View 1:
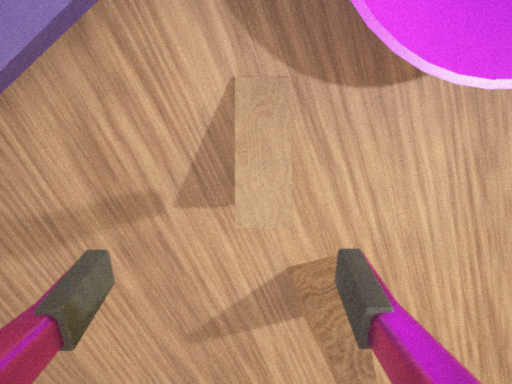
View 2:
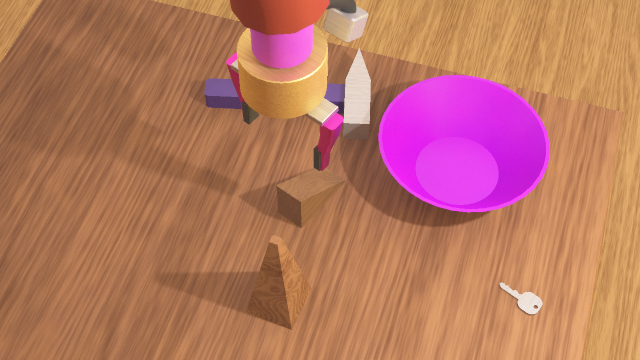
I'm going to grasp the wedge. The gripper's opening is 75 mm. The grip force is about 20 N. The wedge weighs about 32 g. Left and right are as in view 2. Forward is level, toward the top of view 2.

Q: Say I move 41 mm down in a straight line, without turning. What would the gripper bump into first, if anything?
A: Nothing
